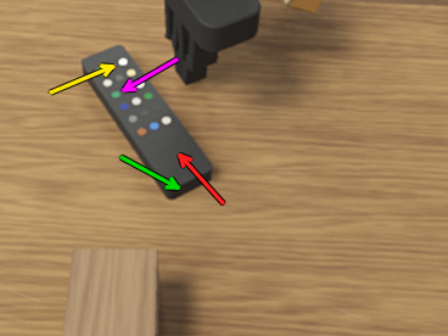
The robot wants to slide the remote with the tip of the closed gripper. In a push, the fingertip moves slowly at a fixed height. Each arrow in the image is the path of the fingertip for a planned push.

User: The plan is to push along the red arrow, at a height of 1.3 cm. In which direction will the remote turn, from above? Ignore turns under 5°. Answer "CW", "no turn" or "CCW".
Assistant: no turn
